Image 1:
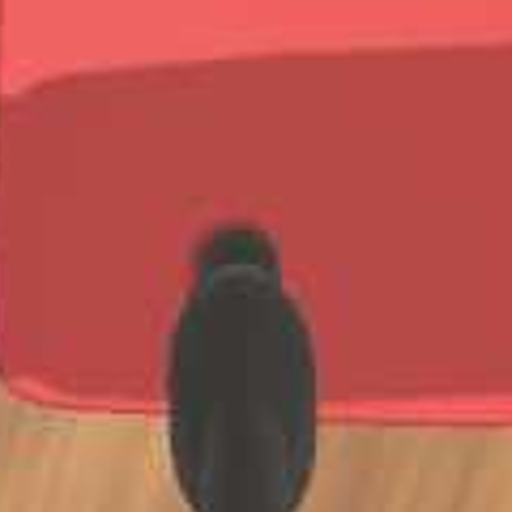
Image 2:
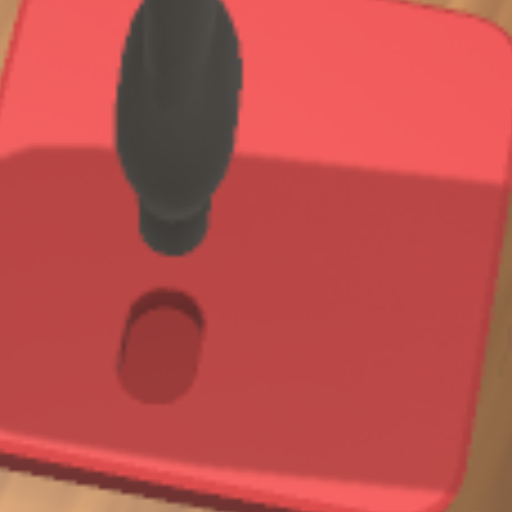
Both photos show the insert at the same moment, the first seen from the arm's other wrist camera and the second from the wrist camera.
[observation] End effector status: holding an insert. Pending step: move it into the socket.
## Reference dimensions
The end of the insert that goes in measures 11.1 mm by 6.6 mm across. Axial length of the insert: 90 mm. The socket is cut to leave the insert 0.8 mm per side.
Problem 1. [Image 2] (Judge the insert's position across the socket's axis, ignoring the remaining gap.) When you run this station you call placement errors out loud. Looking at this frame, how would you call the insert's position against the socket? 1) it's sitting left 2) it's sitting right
2
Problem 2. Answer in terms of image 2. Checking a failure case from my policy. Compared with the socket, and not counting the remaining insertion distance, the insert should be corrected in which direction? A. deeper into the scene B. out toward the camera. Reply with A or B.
B
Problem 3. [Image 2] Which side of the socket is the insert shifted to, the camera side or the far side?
The far side, 7 mm.
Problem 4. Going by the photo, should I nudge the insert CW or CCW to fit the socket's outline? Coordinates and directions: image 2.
Nudge it 5° CW.
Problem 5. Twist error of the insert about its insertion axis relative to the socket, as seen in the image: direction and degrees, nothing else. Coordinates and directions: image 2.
counterclockwise 5°
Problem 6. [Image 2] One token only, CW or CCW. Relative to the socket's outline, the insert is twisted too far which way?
CCW
